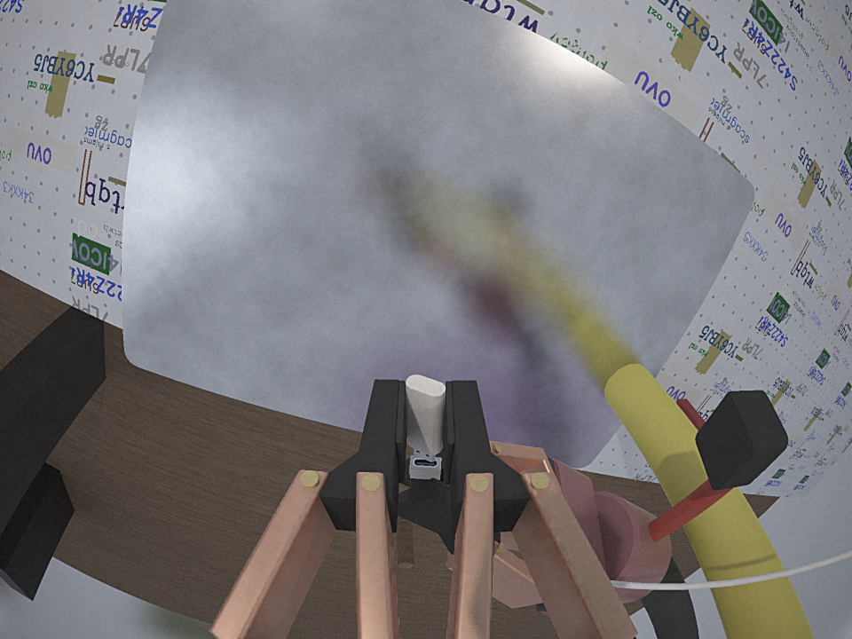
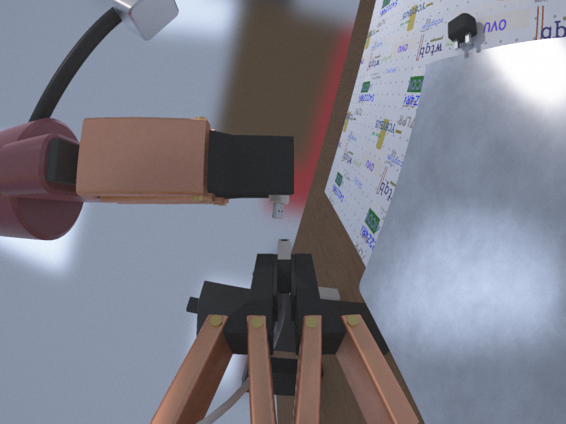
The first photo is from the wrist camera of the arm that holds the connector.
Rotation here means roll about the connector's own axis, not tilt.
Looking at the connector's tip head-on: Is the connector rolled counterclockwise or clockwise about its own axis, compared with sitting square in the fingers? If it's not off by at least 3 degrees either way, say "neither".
Counterclockwise

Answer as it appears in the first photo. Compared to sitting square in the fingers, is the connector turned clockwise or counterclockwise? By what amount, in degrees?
27 degrees clockwise
